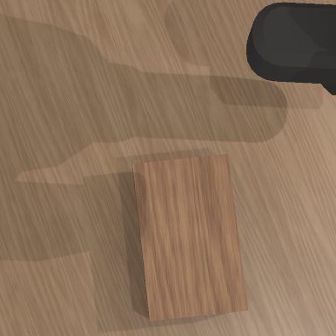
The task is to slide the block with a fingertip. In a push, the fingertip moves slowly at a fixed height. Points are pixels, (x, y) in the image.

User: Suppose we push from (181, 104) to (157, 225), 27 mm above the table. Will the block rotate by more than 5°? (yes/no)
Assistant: yes
